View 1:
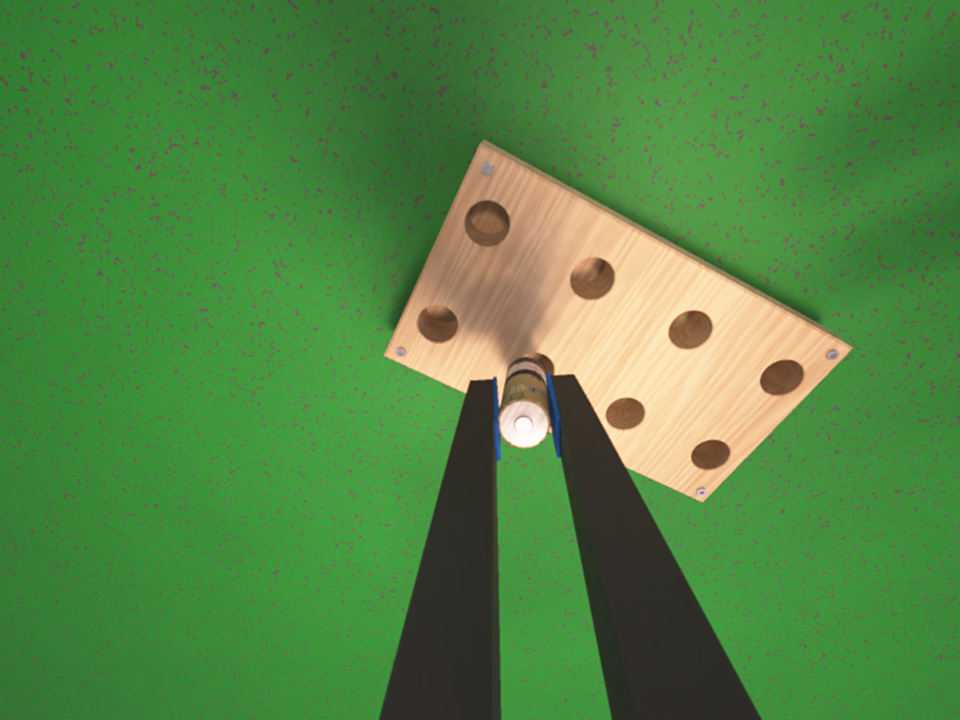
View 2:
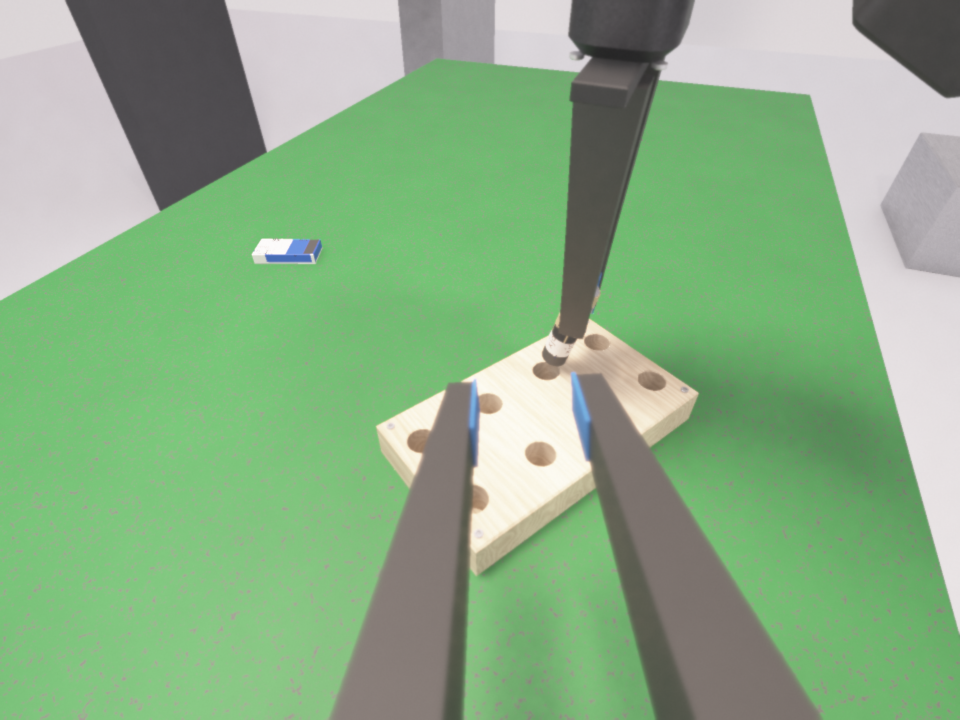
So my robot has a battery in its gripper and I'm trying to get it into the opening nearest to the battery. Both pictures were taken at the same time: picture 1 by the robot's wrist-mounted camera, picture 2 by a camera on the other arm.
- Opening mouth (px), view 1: (534, 371)
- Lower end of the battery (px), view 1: (525, 375)
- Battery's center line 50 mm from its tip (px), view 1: (523, 424)
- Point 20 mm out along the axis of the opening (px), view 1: (536, 398)
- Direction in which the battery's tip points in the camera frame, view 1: [0.10, -0.23, 0.97]
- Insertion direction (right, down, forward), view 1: [0.07, -0.45, 0.89]
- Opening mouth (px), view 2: (546, 370)
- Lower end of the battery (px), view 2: (553, 357)
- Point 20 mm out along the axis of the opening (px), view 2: (549, 343)
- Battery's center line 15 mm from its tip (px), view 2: (562, 338)
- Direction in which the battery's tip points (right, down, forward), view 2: [-0.23, 0.66, 0.71]
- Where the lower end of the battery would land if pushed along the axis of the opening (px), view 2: (552, 367)
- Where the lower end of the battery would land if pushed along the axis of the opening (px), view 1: (525, 365)
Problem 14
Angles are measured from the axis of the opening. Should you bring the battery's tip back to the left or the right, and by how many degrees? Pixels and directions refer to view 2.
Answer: The right, 14°
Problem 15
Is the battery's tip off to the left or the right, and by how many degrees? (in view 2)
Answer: The left, 14°
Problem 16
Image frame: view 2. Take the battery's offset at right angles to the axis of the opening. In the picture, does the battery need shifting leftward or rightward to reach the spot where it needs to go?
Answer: It needs shifting leftward.
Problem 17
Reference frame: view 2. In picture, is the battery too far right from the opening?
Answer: Yes
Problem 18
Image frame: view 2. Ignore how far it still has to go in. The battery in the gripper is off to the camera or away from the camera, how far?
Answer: Away from the camera, 2.7 mm.
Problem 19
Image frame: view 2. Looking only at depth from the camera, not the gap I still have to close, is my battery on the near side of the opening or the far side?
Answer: It's on the far side.
